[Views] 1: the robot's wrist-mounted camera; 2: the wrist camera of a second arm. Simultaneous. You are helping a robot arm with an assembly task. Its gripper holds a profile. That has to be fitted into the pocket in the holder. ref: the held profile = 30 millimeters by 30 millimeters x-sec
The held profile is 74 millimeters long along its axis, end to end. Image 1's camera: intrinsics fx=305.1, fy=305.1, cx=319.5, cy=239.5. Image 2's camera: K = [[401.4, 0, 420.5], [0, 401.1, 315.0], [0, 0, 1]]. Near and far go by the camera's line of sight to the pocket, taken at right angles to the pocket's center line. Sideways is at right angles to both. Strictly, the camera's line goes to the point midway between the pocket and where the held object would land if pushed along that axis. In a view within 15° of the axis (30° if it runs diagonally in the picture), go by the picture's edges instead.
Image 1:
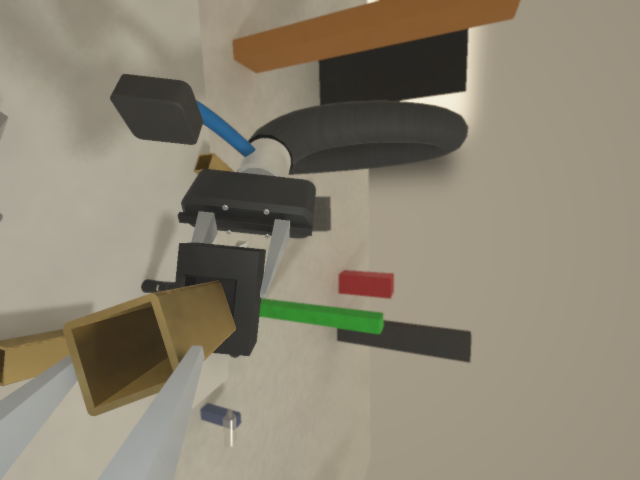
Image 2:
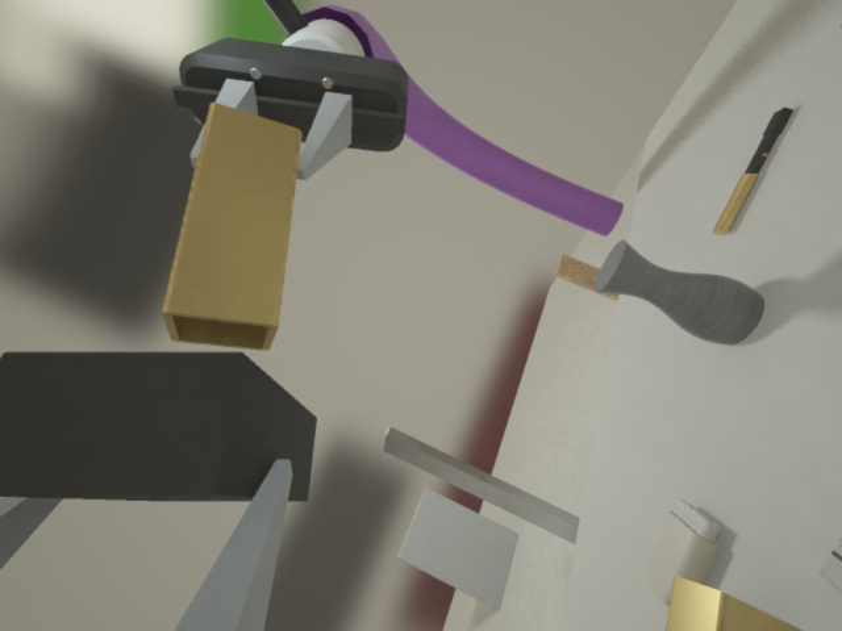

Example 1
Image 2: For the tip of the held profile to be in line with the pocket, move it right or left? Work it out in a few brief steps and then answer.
Tip at [222, 334], pocket at [220, 394]
Gap along the axis ≈ 19.4 mm
Pushed straight in, it lands at [208, 395]
Its miss has a component of 11.7 px left
Scale that way ≈ 3.84 px/mm
Offset = 11.7 / 3.84 = 3.0 mm
So: right

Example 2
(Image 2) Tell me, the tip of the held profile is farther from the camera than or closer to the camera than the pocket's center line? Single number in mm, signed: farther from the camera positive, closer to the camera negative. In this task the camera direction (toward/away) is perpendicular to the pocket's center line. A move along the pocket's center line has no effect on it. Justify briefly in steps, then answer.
Image 2: tip at [222, 334], pocket at [220, 394]
Image 1: tip at [202, 314], pocket at [207, 303]
Let g be the gap along the axis, d the offset away from image 2's camera, and s the offset to the right in image 2
s ≈ -3.0 mm
In image 2 it looks 18.3 mm out along the axis: 0.97 g - 0.23 d = 18.3
In image 1 it looks 3.2 mm across the axis (down is positive): 0.98 d - 0.2 s = 3.2
Solving: g = 19.5 mm, d = 2.7 mm
So: 2.7

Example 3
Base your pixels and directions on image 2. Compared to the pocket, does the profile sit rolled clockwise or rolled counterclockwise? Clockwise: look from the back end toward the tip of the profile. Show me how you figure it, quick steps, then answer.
Across its tip, its midline runs from [166, 327] to [273, 339]
Matched to the pocket, that would run from [174, 334] to [271, 333]
So it's rolled about 25° counterclockwise
So: counterclockwise

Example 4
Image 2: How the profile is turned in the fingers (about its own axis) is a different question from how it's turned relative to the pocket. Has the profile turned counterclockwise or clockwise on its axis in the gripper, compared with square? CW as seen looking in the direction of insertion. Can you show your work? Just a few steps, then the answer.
Across its tip, its midline runs from [166, 327] to [273, 339]
Square in the fingers, that would run from [171, 332] to [272, 335]
So it's rolled about 19° counterclockwise
So: counterclockwise

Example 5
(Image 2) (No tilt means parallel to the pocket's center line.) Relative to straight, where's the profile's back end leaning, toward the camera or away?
It's leaning toward the camera.

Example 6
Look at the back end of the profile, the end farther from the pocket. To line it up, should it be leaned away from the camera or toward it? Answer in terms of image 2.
Away

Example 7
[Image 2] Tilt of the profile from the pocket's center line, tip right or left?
right

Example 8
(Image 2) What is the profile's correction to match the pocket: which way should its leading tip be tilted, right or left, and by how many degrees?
Left, 3 degrees
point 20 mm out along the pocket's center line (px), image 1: [194, 312]
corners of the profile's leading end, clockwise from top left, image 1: [167, 297], [220, 279], [237, 330], [184, 349]
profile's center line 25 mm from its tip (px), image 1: [184, 322]
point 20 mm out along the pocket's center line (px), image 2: [234, 331]
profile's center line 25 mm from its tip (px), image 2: [235, 262]
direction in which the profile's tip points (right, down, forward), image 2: [0.01, 0.94, -0.35]
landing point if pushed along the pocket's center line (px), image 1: [213, 306]

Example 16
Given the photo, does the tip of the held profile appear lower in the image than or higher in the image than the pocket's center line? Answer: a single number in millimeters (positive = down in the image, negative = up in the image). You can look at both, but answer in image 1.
1.3

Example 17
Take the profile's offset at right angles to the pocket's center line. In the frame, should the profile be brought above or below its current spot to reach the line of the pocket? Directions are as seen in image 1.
Above
